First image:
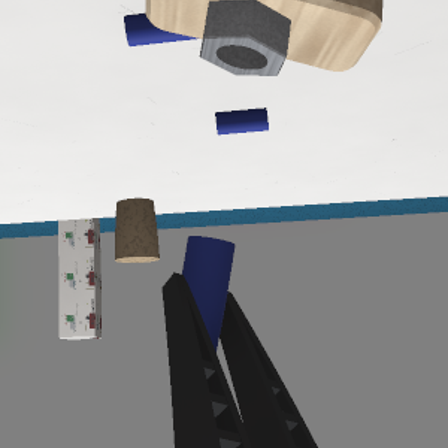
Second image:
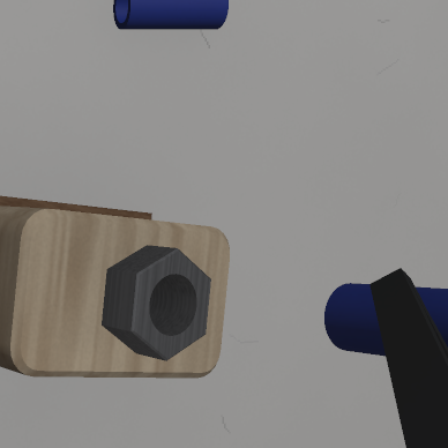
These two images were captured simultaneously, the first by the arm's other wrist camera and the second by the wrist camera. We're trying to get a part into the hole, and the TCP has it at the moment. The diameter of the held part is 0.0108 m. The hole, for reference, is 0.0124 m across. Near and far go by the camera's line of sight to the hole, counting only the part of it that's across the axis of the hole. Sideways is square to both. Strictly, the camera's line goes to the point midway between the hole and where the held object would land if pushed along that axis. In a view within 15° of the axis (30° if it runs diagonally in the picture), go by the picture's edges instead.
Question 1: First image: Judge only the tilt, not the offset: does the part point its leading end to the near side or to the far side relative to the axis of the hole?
Near side
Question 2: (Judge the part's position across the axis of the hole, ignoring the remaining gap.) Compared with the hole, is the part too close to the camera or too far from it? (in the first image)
Too far
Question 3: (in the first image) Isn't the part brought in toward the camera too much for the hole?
No
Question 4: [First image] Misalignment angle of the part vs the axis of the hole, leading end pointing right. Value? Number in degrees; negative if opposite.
-4
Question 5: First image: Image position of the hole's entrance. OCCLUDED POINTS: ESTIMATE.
(241,57)
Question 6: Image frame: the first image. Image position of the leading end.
(211,240)
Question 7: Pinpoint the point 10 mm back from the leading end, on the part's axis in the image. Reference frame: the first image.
(204,286)
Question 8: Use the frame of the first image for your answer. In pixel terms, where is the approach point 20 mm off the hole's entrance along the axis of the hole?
(227,138)
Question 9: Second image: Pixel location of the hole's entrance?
(173,304)
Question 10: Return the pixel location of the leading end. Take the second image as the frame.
(349,316)
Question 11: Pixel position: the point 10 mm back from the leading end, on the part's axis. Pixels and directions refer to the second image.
(401,322)
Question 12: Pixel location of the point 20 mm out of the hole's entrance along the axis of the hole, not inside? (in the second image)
(248,318)
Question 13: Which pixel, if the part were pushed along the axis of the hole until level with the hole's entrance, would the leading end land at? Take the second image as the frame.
(169,288)
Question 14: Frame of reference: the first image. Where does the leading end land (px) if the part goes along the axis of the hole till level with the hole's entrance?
(246,64)
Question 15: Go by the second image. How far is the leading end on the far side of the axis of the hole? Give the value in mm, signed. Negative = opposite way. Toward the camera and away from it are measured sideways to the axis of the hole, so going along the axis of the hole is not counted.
-1.7
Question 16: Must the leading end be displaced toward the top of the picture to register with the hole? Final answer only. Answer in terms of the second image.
No
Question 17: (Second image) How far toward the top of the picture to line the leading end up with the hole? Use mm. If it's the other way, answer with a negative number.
-3.0
